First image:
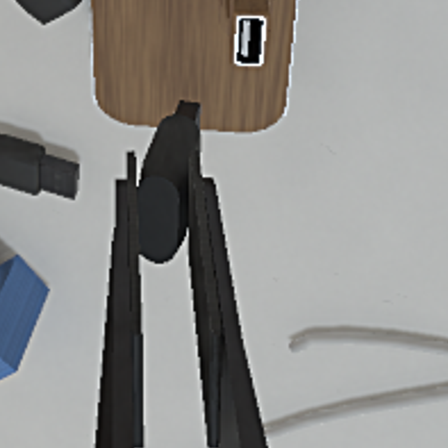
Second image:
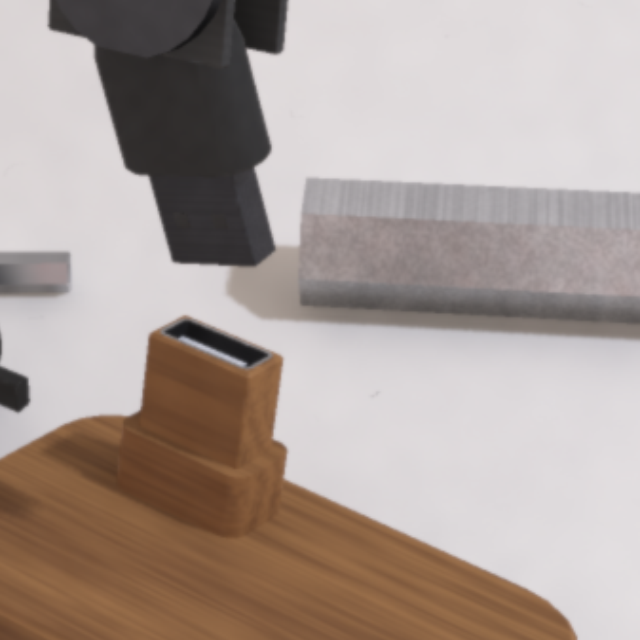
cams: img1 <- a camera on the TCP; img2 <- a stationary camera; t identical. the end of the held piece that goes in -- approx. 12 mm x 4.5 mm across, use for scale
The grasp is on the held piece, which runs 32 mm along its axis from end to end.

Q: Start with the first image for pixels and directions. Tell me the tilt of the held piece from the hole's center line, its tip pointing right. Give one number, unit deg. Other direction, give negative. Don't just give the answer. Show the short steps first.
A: Tip at (189, 128)
30 mm back along its center line: (159, 214)
If it were straight, that would be at (186, 262)
The difference has a component of 25.6 px left
At about 5.83 px/mm, that's 25.6 / 5.83 = 4.4 mm
Its back end leans asin(4.4 / 30) = 8° that way, so its tip points right
=> 8
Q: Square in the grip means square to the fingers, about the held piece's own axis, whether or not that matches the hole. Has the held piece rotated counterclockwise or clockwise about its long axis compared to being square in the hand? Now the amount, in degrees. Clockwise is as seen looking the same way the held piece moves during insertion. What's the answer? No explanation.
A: 3° clockwise
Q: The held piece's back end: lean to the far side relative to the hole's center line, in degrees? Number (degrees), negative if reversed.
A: -19
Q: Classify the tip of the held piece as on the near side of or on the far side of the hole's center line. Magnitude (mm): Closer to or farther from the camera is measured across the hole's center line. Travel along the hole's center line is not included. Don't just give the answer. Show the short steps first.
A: The first image: tip at (189, 128), hole at (249, 41)
The second image: tip at (224, 257), hole at (216, 343)
Let g be the gap along the axis, d the offset away from the first image's camera, and s the offset to the right in the first image
s ≈ -13.1 mm
In the first image it looks 16.9 mm out along the axis: 0.66 g + 0.75 d + 0.04 s = 16.9
In the second image it looks 9.9 mm out along the axis: 0.89 g - 0.22 d + 0.39 s = 9.9
Solving: g = 18.6 mm, d = 6.9 mm
=> 6.9 mm to the far side
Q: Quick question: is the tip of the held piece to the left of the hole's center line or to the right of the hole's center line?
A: Left
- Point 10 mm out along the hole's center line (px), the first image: (252, 74)
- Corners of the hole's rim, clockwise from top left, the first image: (239, 17), (263, 18), (260, 64), (236, 62)
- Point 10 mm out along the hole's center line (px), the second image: (225, 270)
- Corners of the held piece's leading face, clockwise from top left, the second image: (171, 264), (193, 247), (277, 250), (255, 268)
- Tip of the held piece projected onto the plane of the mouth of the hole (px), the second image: (206, 399)
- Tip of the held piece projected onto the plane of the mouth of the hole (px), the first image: (190, 64)
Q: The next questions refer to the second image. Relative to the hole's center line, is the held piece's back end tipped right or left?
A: Left
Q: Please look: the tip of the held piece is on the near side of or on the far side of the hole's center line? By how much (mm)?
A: 14.8 mm to the near side
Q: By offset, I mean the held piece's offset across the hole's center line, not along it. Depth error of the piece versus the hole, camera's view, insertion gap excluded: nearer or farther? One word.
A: nearer
